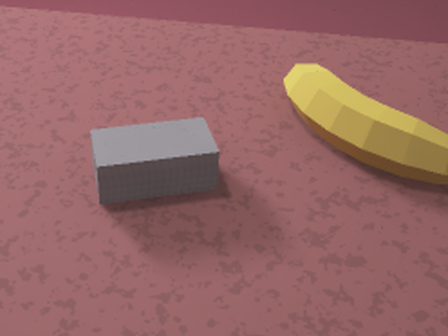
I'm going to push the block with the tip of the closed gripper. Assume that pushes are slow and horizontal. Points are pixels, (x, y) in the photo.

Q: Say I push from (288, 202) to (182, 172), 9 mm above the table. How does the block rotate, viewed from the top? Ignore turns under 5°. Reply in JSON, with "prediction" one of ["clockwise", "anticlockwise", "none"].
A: {"prediction": "anticlockwise"}
